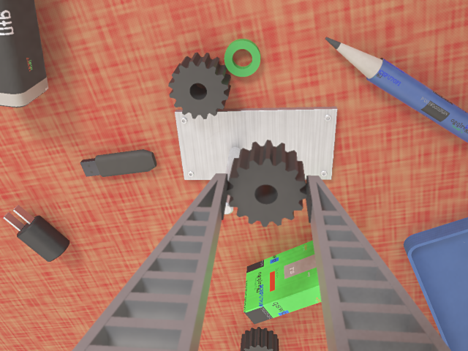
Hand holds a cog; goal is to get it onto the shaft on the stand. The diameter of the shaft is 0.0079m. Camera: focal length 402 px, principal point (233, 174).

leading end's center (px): (267, 173)
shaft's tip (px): (225, 209)
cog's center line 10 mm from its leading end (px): (266, 184)
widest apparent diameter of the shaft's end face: 11 px
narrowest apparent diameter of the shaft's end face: 8 px
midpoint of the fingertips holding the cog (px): (266, 183)
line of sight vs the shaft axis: 37°
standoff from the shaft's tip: 6 mm
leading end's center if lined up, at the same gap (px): (224, 216)
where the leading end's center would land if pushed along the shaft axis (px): (267, 166)
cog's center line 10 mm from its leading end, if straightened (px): (267, 184)
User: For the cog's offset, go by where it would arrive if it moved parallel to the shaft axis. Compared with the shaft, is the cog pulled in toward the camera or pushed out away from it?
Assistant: Pulled in
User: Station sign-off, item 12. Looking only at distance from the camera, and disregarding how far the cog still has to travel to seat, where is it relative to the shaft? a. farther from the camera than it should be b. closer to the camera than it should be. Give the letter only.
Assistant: b
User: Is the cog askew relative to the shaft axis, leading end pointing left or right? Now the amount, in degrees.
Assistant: right, 1°
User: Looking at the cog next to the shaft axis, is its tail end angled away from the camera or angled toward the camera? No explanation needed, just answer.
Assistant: toward
